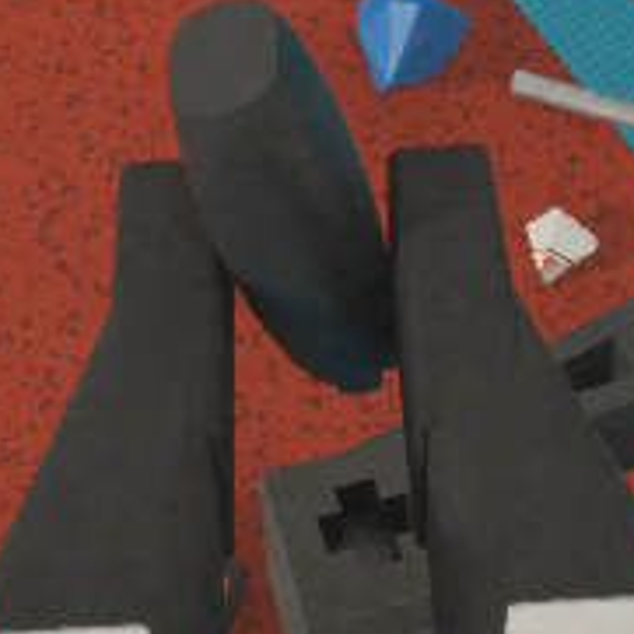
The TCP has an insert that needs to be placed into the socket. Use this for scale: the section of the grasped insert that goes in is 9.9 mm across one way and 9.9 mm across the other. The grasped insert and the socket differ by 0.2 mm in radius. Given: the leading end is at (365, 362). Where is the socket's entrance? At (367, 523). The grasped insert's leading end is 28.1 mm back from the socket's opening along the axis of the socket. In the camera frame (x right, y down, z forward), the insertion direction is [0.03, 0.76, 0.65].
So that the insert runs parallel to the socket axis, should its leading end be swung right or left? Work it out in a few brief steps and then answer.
Leading end at (365, 362)
30 mm back along its center line: (267, 151)
If it were straight, that would be at (361, 138)
The difference has a component of 94.0 px left
At about 12.19 px/mm, that's 94.0 / 12.19 = 7.7 mm
Its rear end leans asin(7.7 / 30) = 15° that way, so its leading end points right
Final answer: Left
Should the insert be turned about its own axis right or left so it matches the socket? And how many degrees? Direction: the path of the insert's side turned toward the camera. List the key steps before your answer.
Across its leading end, its midline runs from (331, 369) to (399, 354)
Matched to the socket, that would run from (332, 376) to (398, 347)
So it's rolled about 14° left
Final answer: Right, 14°
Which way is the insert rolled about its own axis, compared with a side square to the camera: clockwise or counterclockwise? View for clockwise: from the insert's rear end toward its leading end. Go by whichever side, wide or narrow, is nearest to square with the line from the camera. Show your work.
Across its leading end, its midline runs from (331, 369) to (399, 354)
Square to the camera, that would run from (332, 377) to (397, 346)
So it's rolled about 16° clockwise
Final answer: Clockwise
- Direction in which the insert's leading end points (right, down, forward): [0.29, 0.72, 0.63]
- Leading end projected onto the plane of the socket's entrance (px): (368, 523)
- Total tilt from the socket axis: 15°
